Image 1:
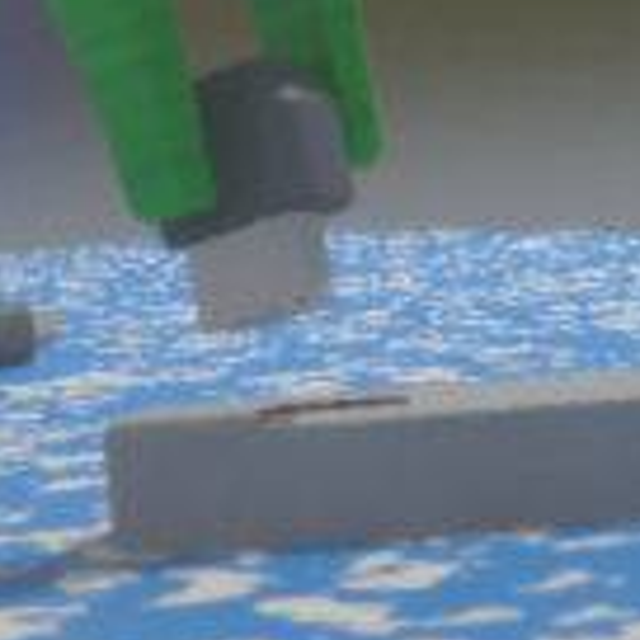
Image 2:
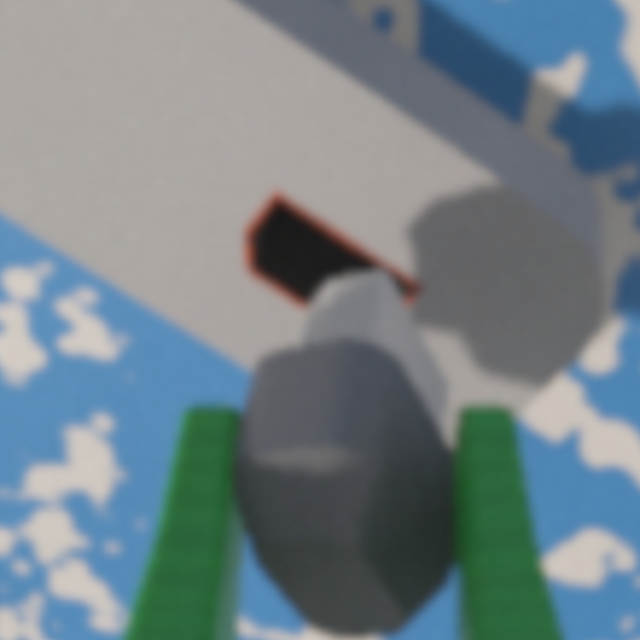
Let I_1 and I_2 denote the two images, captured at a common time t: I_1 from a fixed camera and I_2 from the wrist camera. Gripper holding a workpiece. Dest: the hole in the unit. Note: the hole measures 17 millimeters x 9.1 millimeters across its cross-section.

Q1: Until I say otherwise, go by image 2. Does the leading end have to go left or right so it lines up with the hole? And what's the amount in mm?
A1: 6.6 mm left
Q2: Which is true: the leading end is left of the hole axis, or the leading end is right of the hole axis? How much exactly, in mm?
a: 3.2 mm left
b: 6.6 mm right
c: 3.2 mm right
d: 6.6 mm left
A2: b
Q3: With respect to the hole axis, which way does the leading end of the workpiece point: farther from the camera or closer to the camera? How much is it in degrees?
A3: 13° closer
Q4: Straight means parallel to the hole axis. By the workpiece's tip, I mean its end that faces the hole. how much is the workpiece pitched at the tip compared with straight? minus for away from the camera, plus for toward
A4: +13°
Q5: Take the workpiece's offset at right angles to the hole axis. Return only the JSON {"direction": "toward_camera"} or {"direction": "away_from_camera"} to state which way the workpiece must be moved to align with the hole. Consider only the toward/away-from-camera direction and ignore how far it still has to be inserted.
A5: {"direction": "away_from_camera"}
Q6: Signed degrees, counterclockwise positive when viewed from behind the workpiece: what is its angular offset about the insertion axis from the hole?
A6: -35
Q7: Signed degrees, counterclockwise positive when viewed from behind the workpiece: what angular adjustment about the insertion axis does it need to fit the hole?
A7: +35
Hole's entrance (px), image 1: [332, 405]
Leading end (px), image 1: [278, 315]
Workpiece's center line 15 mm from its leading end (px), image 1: [252, 189]
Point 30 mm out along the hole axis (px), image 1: [311, 147]
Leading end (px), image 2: [376, 334]
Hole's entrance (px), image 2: [323, 272]
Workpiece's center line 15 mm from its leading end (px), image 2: [354, 463]
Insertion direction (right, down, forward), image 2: [0.12, -0.55, 0.83]
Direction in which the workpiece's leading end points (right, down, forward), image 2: [0.13, -0.73, 0.67]
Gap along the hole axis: 11.3 mm
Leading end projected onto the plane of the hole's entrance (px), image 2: [390, 270]
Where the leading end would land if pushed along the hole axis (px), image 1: [286, 413]
